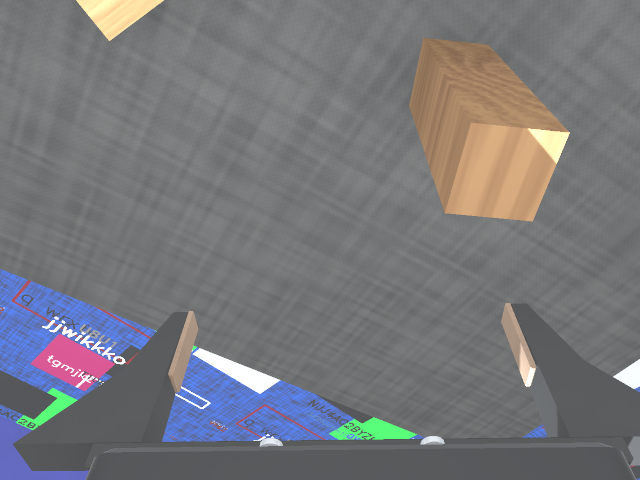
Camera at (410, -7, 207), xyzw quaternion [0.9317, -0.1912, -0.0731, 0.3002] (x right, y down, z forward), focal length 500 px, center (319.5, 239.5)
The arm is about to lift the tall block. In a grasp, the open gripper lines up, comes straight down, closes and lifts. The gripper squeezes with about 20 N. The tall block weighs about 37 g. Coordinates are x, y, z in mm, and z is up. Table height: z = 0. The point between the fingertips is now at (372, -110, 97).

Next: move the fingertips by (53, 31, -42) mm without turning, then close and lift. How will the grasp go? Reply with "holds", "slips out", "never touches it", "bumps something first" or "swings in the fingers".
holds

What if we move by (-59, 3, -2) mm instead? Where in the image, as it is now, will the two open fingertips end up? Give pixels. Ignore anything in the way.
(43, 355) and (318, 350)

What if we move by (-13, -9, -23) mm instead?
(193, 300) and (453, 293)
